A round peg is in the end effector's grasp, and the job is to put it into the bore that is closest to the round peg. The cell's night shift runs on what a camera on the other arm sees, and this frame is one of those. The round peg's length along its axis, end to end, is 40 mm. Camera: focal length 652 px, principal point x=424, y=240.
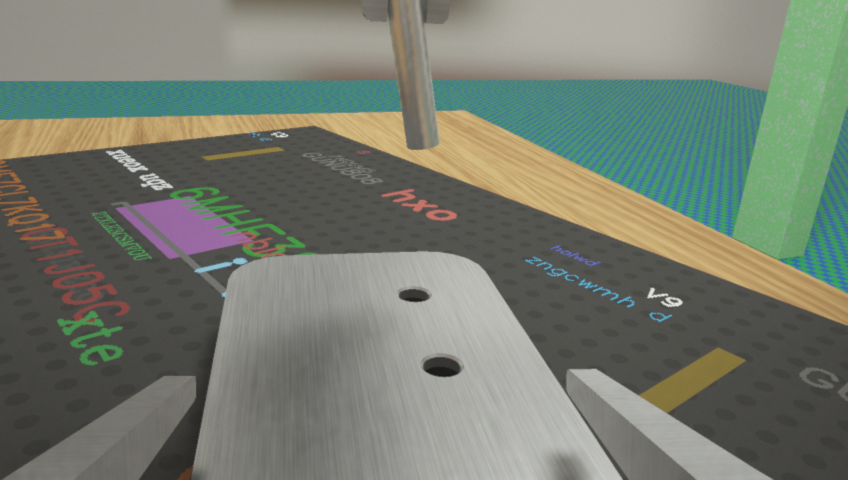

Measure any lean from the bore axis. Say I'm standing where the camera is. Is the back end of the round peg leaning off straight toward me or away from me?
Toward
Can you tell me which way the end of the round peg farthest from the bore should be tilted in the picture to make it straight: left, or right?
Right
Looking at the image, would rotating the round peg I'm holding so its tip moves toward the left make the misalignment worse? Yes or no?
No
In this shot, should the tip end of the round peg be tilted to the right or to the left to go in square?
It should be tilted to the left.
